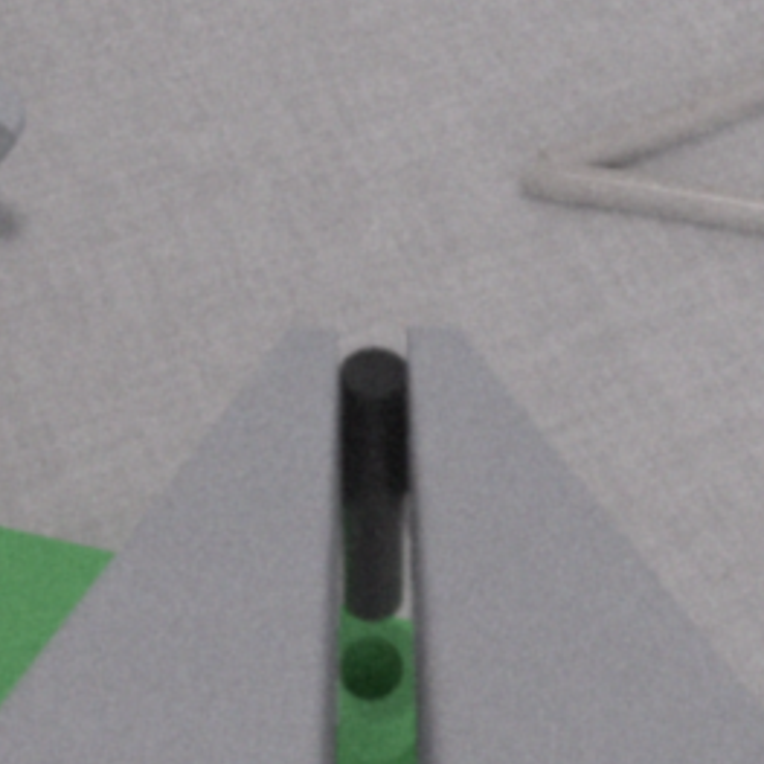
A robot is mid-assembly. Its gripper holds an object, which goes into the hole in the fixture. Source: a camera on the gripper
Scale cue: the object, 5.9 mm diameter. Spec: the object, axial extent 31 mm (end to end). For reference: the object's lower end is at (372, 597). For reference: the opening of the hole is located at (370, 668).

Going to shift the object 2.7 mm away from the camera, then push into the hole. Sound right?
No. That move goes the wrong way. Swing the object's back end 11° towards the camera, pivoting on its tip. Shift the object 2.7 mm towards the camera. Then push it straight in.

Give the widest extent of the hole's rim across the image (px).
66

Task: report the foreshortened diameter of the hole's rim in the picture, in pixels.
65

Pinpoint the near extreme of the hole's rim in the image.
(371, 701)

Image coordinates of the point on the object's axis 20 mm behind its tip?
(373, 454)

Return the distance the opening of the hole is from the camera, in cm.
17.2 cm

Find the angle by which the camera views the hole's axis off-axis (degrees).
23

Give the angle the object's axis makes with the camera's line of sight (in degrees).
36

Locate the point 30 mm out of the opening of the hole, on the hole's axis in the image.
(368, 520)

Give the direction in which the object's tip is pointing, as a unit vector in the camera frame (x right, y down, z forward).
[-0.02, 0.81, 0.58]

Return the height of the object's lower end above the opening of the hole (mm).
9.7

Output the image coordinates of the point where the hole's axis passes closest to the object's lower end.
(370, 625)

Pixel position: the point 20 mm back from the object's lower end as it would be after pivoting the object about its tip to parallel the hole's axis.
(371, 493)

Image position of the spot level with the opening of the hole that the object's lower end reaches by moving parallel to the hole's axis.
(373, 640)
